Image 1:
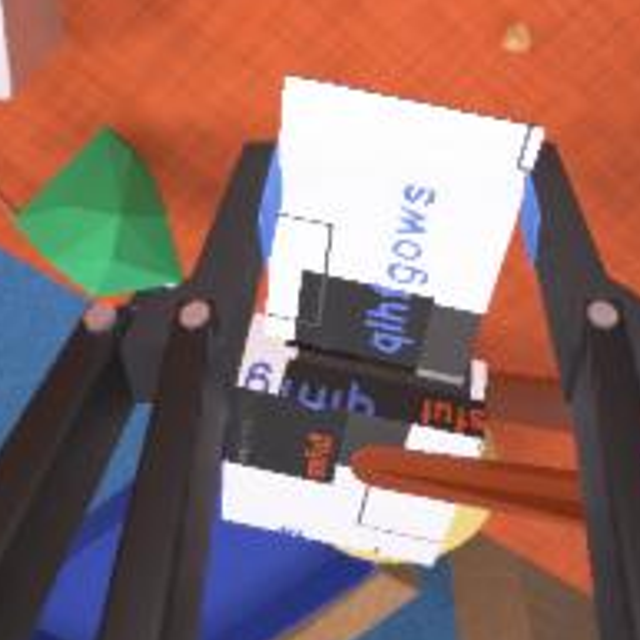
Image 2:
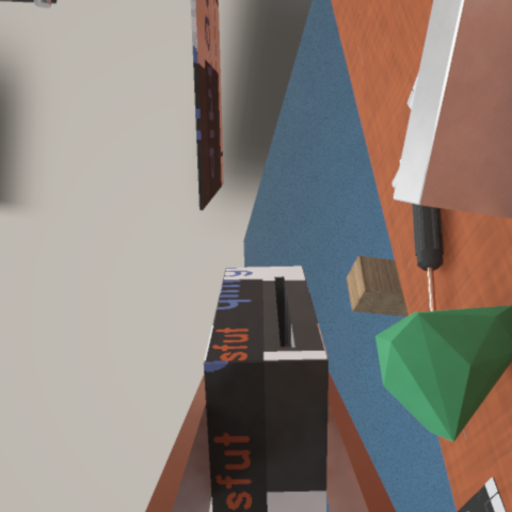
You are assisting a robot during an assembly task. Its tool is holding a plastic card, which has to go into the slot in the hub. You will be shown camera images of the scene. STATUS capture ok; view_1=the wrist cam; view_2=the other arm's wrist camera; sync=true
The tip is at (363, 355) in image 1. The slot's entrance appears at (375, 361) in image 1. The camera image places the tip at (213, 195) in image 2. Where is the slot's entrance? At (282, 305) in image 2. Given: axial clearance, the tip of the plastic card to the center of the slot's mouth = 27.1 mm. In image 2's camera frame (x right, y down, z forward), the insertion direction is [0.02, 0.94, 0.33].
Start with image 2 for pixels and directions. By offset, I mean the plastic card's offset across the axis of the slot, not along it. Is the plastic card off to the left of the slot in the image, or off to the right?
It's off to the left.
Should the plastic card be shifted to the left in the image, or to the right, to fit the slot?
It should be shifted to the right.
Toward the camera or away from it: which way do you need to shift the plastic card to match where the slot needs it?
Toward
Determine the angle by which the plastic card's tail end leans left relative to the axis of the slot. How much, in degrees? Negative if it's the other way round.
-1
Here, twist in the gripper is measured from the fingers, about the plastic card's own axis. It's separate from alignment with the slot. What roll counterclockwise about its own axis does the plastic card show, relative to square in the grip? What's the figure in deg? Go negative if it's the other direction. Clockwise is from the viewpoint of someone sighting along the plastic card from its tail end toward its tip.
-8
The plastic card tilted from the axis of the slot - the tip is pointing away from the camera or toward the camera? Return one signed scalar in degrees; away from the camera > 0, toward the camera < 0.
-1
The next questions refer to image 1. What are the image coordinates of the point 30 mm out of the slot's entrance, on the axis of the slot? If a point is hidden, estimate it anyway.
(390, 299)
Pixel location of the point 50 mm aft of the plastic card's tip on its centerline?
(389, 223)
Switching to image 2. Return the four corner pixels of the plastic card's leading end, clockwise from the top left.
(220, 185), (223, 185), (204, 209), (200, 209)
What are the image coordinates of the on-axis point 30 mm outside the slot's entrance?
(281, 183)
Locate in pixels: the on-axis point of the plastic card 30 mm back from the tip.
(209, 61)
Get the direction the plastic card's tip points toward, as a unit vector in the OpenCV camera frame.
[0.01, 0.95, 0.31]
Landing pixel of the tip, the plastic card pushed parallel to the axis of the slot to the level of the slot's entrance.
(219, 301)
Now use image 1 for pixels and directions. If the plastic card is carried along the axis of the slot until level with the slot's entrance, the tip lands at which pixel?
(351, 410)
